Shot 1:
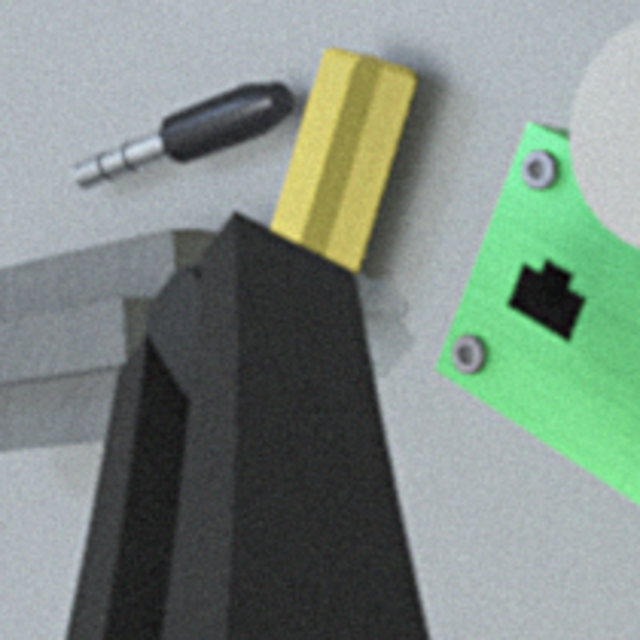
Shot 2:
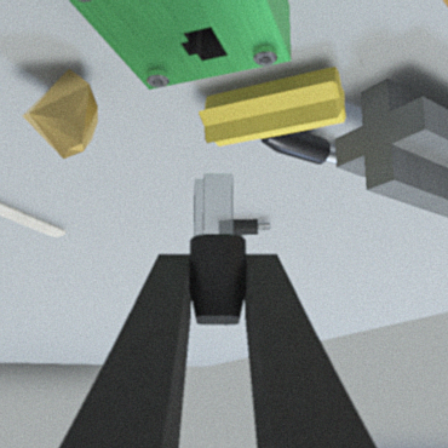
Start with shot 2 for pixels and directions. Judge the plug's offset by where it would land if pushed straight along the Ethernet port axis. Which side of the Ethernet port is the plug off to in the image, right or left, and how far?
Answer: Right, 3.0 mm
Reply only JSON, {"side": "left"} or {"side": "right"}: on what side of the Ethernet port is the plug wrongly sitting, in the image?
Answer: {"side": "right"}
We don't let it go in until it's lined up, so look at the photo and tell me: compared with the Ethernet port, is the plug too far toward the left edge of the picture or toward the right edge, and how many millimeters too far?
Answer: Toward the right edge, 3.0 mm
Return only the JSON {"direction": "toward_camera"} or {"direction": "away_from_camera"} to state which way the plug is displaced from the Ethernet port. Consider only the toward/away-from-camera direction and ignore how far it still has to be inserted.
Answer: {"direction": "toward_camera"}
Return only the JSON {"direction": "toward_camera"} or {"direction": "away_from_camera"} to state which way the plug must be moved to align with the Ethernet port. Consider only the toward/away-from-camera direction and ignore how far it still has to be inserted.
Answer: {"direction": "away_from_camera"}
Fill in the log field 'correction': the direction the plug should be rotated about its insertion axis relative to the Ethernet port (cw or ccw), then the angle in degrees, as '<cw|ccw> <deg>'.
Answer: ccw 20
